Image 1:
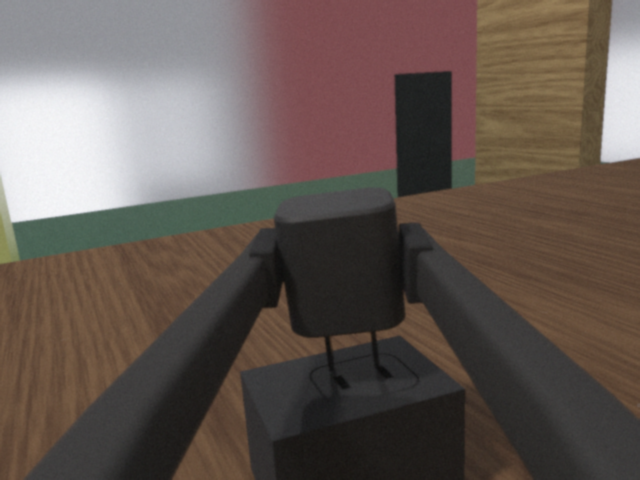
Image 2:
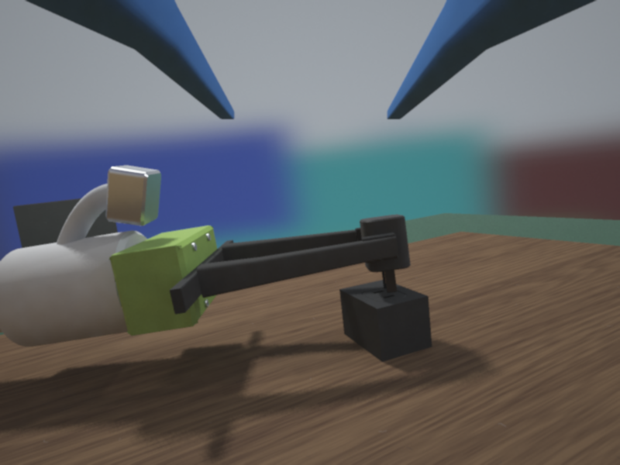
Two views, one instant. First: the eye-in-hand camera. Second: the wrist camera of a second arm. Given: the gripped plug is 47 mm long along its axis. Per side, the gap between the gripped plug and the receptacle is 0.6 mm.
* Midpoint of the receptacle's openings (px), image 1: [363, 377]
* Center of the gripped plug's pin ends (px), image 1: [353, 363]
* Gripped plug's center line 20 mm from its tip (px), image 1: [345, 298]
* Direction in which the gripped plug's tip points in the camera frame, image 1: [0.13, 0.95, 0.29]
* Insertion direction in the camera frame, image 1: [0.06, 0.96, 0.26]
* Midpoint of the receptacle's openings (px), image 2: [383, 294]
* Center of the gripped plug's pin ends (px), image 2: [390, 290]
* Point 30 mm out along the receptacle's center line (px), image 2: [379, 248]
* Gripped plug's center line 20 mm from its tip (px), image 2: [386, 259]
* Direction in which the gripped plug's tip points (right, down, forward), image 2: [0.14, 0.99, 0.08]
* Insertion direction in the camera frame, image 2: [0.11, 0.98, 0.15]
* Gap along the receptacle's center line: 1.6 mm
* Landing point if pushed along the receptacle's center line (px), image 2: [390, 292]
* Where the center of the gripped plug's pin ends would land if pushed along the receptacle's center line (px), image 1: [354, 368]

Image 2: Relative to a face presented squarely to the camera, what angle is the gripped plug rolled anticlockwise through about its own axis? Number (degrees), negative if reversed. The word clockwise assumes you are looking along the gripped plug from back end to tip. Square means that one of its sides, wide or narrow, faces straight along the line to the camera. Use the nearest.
8

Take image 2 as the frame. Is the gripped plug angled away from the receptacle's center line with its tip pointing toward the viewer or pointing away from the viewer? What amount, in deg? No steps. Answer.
3° toward

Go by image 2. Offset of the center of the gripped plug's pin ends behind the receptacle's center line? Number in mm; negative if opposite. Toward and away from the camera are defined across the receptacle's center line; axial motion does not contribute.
3.0

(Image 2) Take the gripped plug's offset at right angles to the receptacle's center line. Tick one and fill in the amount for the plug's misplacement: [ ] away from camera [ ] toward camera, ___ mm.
Away from camera, 3.0 mm

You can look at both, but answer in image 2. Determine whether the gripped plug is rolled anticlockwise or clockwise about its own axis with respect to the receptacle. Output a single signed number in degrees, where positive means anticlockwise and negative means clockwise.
-21

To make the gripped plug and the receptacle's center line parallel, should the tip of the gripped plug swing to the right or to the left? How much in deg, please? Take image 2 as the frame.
2° left

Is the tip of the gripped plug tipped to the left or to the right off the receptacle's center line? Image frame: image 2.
Right
